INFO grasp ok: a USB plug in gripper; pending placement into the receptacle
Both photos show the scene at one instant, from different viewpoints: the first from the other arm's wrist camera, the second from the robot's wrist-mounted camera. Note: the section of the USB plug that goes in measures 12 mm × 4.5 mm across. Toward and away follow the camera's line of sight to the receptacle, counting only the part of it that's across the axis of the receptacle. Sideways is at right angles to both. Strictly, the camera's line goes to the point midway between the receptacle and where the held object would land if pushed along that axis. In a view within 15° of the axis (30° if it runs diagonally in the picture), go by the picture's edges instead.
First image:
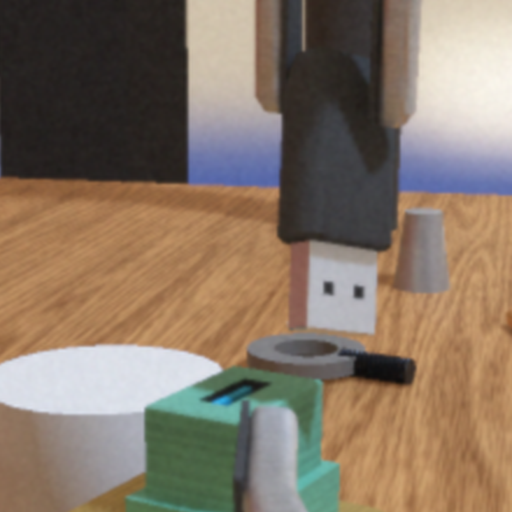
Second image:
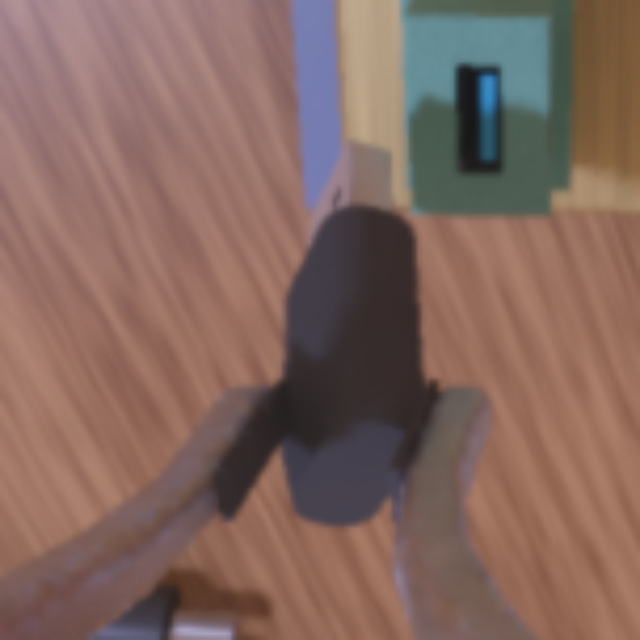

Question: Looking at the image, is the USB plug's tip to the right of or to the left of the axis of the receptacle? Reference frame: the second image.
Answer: left

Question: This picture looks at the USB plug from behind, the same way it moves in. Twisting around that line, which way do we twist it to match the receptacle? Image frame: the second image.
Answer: Counterclockwise.

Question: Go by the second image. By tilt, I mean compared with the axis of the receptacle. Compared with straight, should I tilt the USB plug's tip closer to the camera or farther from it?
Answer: Farther from the camera.

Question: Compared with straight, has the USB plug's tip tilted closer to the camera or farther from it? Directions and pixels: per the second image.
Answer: Closer to the camera.

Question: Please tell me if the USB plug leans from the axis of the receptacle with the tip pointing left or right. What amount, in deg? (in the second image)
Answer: left, 13 degrees

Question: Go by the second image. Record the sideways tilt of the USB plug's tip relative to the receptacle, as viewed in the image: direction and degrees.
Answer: Left, 13°

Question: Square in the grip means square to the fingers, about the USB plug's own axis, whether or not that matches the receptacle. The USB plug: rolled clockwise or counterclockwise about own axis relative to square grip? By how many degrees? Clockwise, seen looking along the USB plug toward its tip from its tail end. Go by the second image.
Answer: clockwise, 29 degrees

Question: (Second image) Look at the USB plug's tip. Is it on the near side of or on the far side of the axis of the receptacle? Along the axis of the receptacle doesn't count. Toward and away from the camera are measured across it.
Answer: far side

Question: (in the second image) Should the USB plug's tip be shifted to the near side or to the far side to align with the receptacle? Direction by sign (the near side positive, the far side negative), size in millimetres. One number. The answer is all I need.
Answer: 8
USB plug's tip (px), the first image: x=331, y=333
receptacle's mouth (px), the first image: x=236, y=391
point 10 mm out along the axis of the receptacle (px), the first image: x=236, y=321
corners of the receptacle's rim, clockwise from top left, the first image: x=197, y=400, x=244, y=378, x=274, y=383, x=228, y=406
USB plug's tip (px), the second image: x=349, y=186
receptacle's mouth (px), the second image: x=479, y=120
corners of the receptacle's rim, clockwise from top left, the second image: x=454, y=63, x=501, y=65, x=502, y=174, x=457, y=173
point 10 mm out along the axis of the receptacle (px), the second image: x=471, y=153
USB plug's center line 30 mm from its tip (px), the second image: x=351, y=405
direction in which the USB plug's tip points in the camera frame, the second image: [-0.18, -0.67, 0.72]
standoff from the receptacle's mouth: 9 mm
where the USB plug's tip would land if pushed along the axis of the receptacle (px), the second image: x=362, y=154
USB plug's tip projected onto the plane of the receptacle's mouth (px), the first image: x=330, y=397
